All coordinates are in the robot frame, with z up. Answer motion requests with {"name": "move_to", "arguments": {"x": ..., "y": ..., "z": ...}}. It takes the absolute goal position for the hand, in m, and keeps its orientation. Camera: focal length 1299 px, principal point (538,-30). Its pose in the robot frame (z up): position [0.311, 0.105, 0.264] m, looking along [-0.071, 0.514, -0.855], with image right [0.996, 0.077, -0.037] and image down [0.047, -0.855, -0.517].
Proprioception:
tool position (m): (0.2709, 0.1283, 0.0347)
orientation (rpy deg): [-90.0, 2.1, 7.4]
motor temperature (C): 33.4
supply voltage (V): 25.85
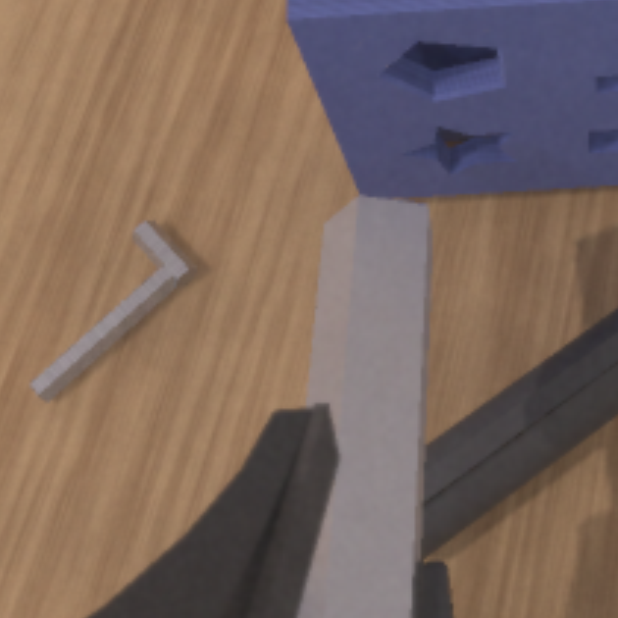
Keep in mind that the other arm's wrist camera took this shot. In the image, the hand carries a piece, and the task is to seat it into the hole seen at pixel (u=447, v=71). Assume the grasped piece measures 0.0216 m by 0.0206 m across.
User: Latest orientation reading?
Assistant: [-90.0, 2.1, 7.4]
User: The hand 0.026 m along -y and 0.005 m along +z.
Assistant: {"name": "move_to", "arguments": {"x": 0.2709, "y": 0.1023, "z": 0.0397}}
